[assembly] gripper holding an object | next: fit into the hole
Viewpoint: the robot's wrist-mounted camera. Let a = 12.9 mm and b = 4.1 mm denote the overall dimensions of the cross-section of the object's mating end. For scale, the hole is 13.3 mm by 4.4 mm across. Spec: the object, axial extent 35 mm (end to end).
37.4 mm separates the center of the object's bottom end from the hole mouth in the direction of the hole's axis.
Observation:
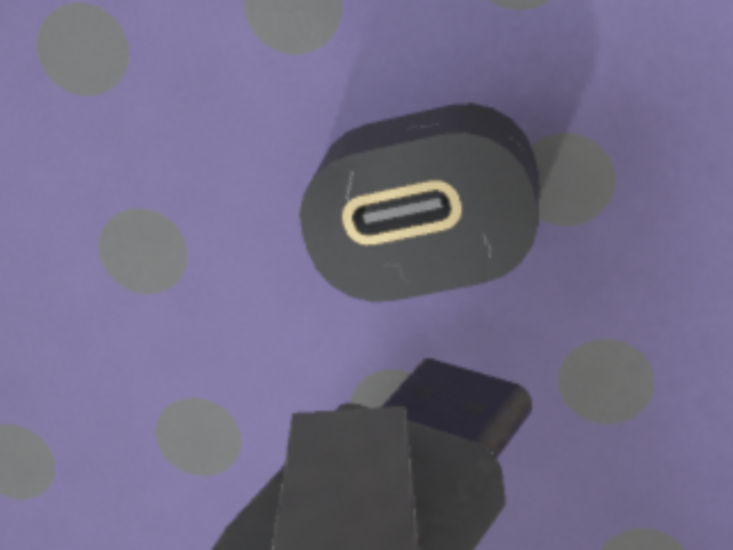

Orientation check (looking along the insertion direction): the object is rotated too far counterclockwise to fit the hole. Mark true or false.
False

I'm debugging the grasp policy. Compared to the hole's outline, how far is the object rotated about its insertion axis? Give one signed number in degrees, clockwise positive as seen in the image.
11.9°

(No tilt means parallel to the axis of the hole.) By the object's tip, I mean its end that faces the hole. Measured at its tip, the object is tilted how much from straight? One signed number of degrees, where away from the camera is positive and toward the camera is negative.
-18.0°

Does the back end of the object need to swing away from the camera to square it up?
No

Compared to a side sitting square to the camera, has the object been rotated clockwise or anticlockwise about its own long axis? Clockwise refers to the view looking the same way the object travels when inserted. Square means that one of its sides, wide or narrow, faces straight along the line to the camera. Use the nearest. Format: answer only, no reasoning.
Anticlockwise

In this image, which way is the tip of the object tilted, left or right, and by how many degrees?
Right, 22.2 degrees

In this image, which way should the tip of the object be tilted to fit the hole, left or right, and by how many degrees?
Left, 22.2 degrees

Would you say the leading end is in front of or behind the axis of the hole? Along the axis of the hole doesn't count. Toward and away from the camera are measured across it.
Behind
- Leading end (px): [476, 385]
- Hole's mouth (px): [401, 213]
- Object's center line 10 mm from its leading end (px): [425, 447]
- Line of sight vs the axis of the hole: 22.3°
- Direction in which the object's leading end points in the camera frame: [0.55, -0.44, 0.71]
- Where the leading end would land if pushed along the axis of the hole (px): [493, 243]
